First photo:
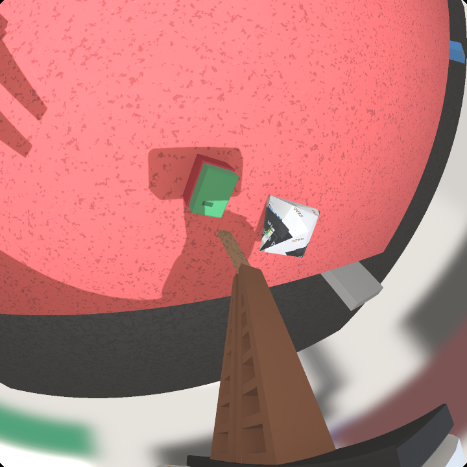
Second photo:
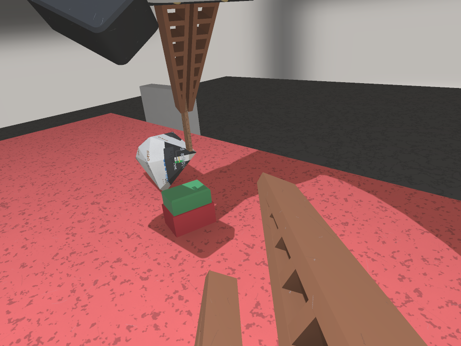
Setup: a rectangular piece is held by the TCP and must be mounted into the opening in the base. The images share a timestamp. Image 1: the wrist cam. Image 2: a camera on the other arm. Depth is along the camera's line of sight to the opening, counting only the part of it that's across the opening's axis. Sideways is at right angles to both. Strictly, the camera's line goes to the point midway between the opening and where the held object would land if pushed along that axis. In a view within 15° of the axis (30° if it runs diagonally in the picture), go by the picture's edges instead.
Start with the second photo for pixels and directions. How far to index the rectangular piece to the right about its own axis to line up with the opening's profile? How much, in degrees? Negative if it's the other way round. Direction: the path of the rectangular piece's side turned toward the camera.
0.0
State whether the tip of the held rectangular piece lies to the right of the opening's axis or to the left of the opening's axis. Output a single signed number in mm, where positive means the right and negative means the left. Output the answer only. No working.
-0.1
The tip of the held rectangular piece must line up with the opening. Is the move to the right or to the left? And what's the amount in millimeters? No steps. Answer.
right, 0.1 mm
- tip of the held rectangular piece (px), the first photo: (223, 232)
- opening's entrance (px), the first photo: (207, 204)
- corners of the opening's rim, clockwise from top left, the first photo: (203, 201), (213, 203), (212, 207), (201, 205)
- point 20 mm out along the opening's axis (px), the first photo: (214, 216)
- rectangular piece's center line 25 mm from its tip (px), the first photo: (237, 256)
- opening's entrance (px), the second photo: (195, 188)
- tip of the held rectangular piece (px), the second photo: (189, 150)
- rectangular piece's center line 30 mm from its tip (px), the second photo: (185, 118)
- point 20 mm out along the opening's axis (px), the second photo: (192, 169)
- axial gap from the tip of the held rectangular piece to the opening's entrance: 40.5 mm
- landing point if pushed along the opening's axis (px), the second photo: (194, 188)
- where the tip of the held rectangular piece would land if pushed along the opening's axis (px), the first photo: (208, 204)
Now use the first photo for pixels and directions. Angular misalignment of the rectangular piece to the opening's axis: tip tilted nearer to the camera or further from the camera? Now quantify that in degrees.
nearer, 0.3 deg
